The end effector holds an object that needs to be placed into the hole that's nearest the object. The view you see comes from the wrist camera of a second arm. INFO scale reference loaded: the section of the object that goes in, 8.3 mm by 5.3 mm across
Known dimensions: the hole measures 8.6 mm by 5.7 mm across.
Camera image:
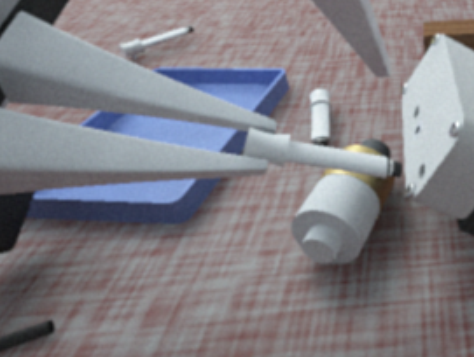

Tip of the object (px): [400, 169]
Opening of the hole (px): [421, 171]
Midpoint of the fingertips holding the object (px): [271, 147]
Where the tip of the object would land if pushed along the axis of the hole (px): [415, 176]
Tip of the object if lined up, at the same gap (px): [406, 165]
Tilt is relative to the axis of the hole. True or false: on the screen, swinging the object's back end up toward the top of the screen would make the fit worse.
False
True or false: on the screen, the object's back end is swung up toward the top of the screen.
False
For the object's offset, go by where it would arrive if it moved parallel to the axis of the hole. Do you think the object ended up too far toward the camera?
No
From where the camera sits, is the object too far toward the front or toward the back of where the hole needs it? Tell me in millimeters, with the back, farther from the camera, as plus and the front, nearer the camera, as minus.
+4.6 mm
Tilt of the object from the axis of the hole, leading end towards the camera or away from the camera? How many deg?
5 deg towards
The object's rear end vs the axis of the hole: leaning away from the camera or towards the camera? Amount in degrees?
5 deg away
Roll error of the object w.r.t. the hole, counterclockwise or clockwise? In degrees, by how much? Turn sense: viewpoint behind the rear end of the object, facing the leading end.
Can't tell exactly from this view: probably between 38 deg clockwise and 5 deg counterclockwise. A closer look or another angle would help.
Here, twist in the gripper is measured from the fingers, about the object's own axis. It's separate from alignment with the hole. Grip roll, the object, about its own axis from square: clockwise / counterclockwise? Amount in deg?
Unclear from this view: probably between 7 deg counterclockwise and 50 deg counterclockwise. A closer look or another angle would help.
